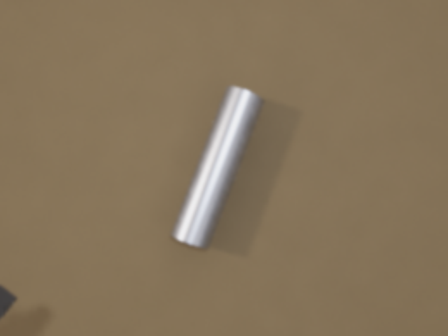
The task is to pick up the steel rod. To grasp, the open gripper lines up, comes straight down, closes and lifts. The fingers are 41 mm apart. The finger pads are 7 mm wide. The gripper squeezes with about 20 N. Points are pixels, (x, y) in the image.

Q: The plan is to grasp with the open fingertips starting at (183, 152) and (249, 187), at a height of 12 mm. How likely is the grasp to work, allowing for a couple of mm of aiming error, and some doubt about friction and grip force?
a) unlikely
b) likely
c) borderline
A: c
